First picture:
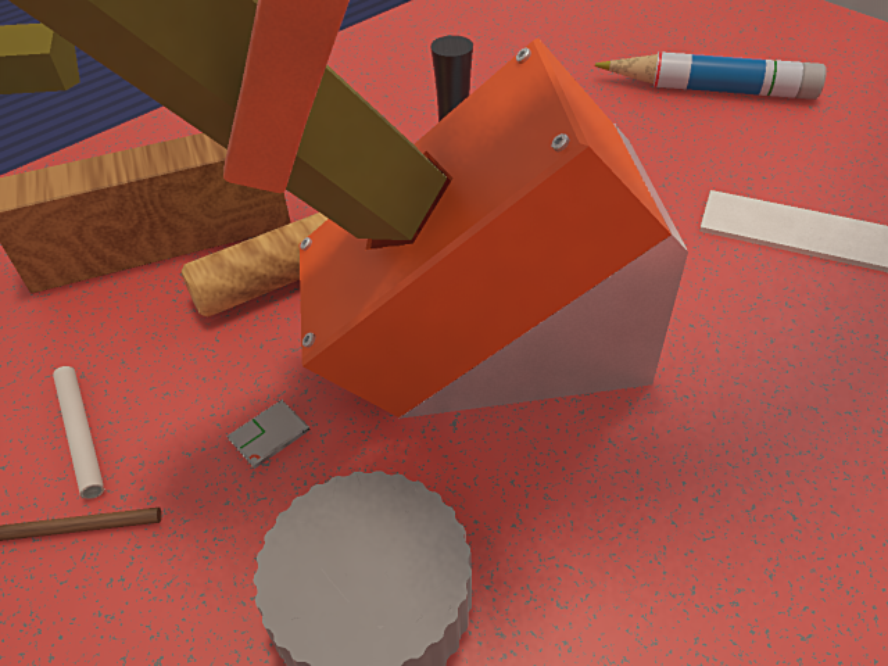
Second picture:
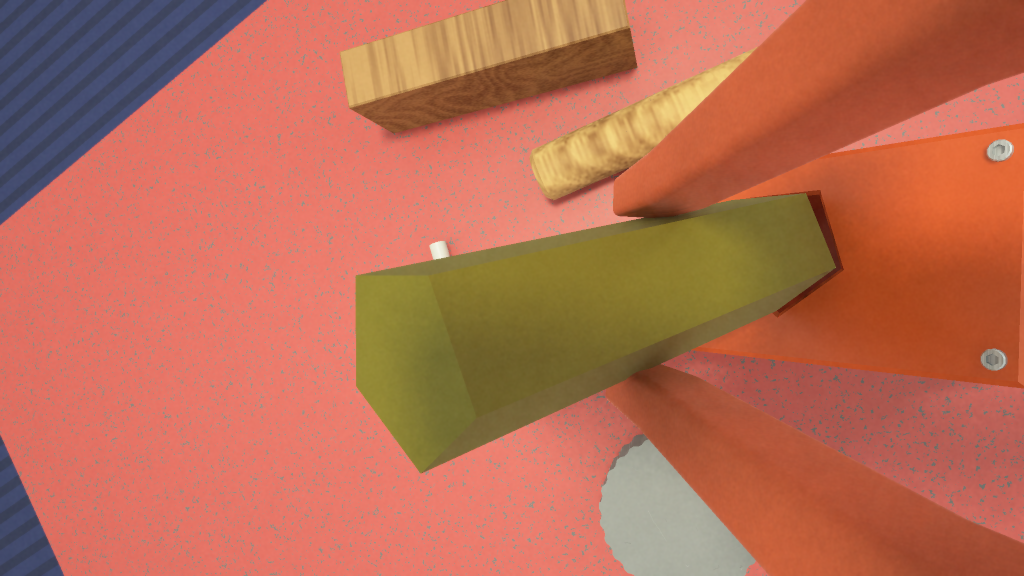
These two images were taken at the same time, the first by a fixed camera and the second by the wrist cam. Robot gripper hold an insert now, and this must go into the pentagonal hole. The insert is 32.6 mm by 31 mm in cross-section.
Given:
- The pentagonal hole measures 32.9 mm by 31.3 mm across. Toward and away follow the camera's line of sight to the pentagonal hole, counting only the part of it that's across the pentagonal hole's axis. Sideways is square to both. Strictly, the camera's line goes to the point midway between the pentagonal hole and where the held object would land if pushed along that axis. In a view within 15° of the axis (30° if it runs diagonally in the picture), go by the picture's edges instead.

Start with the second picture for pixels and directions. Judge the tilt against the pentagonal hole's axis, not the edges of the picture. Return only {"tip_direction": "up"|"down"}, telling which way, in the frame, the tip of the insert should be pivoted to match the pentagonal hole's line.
{"tip_direction": "down"}

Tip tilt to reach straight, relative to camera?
8° toward the camera.

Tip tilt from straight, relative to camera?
8° away from the camera.

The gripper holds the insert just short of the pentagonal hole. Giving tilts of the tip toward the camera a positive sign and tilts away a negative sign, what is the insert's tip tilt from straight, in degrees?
-8°
